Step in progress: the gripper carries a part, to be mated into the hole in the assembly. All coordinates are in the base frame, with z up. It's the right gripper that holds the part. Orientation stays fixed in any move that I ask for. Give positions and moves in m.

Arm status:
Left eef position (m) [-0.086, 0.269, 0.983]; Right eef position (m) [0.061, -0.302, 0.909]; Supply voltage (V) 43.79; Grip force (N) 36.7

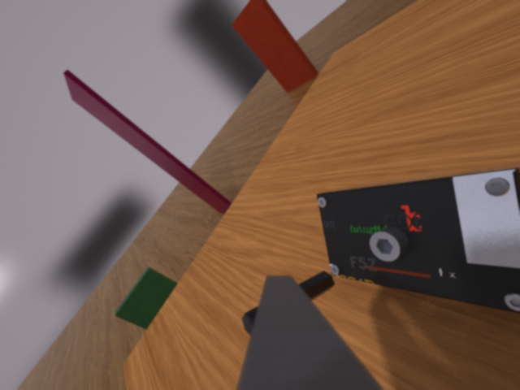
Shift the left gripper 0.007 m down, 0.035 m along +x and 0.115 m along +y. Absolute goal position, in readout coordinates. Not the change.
[-0.051, 0.384, 0.976]
